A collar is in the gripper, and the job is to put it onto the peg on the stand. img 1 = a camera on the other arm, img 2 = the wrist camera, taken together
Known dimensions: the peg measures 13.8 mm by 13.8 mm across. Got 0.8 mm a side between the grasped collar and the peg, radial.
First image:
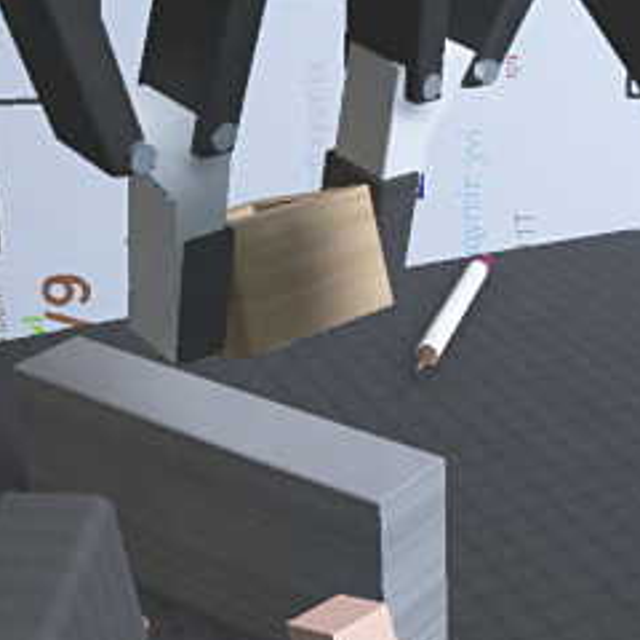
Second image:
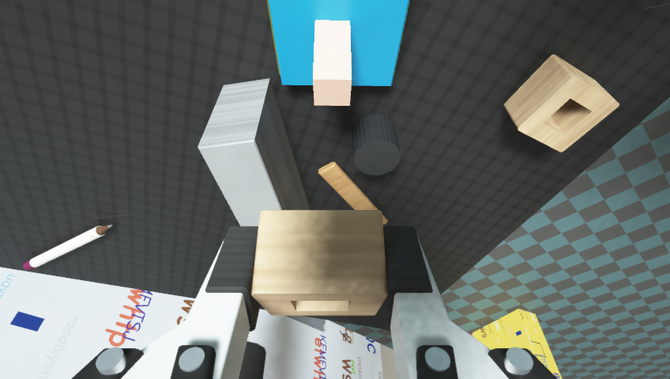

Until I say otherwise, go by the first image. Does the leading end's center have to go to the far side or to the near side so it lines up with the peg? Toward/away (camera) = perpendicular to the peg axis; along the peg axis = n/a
Near side
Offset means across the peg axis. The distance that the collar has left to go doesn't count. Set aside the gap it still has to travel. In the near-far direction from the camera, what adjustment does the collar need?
Move it nearer the camera.
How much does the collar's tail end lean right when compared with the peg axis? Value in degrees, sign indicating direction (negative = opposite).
0
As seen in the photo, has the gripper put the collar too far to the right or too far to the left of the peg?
It has put it too far to the right.
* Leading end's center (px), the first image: (272, 330)
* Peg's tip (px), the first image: (336, 613)
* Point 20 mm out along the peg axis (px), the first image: (309, 515)
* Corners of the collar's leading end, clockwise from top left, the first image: (151, 357), (285, 307), (397, 303), (257, 358)
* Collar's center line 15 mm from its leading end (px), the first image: (253, 249)
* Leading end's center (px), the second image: (322, 231)
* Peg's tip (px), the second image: (332, 93)
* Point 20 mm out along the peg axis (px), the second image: (331, 137)
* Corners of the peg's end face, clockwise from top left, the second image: (312, 79), (351, 79), (349, 105), (314, 105)
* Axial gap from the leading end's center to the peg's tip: 54.3 mm
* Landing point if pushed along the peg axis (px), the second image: (325, 94)
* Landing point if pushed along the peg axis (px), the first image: (343, 607)
